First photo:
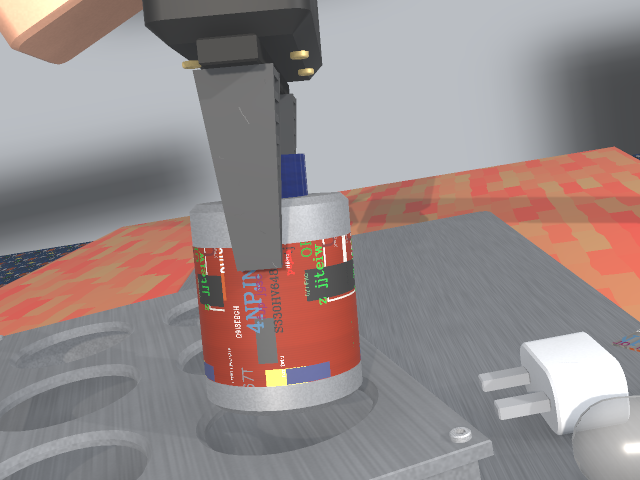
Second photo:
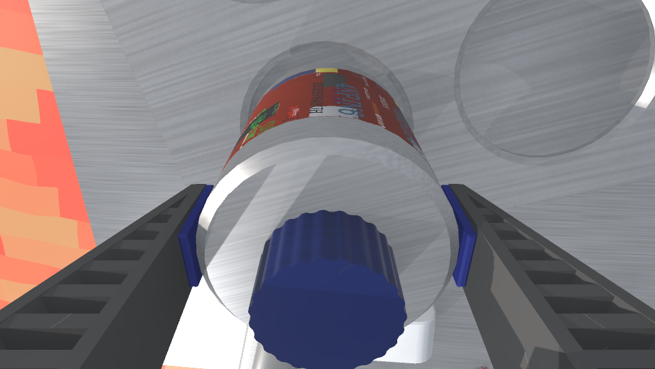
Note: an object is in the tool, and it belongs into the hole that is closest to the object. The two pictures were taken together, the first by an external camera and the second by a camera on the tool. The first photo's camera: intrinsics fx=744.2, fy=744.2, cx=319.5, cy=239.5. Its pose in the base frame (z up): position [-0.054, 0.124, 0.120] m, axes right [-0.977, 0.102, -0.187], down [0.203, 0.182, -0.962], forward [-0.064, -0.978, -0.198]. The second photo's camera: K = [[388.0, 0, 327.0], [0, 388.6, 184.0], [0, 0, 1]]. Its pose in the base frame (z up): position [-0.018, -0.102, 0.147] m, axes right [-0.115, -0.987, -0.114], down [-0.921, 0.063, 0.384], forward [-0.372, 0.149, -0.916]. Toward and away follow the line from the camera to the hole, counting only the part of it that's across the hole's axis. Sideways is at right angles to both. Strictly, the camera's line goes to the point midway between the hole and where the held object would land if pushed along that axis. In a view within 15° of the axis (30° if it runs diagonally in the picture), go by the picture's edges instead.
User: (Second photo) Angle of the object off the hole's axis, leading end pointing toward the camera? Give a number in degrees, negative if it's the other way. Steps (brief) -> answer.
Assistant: Leading end at [327, 139]
50 mm back along its center line: [327, 238]
If it were straight, that would be at [296, 214]
The difference has a component of 12.1 px away from the camera
At about 4.64 px/mm, that's 12.1 / 4.64 = 2.6 mm
Its tail end leans asin(2.6 / 50) = 3° that way, so its leading end points toward the camera
Answer: 3
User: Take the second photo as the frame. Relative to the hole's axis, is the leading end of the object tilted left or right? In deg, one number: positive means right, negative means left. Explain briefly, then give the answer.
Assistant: Leading end at [327, 139]
50 mm back along its center line: [327, 238]
If it were straight, that would be at [296, 214]
The difference has a component of 38.2 px right
At about 5.3 px/mm, that's 38.2 / 5.3 = 7.2 mm
Its tail end leans asin(7.2 / 50) = 8° that way, so its leading end points left
Answer: -8
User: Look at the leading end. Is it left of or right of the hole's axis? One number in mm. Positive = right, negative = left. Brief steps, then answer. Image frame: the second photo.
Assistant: Leading end at [327, 139], hole at [324, 134]
Gap along the axis ≈ 4.5 mm
Pushed straight in, it lands at [329, 135]
Its miss has a component of 4.3 px right
Scale that way ≈ 3.19 px/mm
Offset = 4.3 / 3.19 = 1.3 mm
Answer: 1.3
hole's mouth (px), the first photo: [287, 408]
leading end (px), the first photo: [285, 392]
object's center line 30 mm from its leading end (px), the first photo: [276, 293]
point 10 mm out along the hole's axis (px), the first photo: [280, 377]
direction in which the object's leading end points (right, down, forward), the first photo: [0.08, 0.99, 0.09]
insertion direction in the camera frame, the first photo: [0.19, 0.96, 0.20]
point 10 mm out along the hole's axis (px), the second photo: [320, 143]
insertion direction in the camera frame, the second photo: [0.11, -0.38, 0.92]
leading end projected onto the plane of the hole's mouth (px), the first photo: [288, 406]
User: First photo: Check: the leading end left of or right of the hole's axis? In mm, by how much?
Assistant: right, 0.5 mm
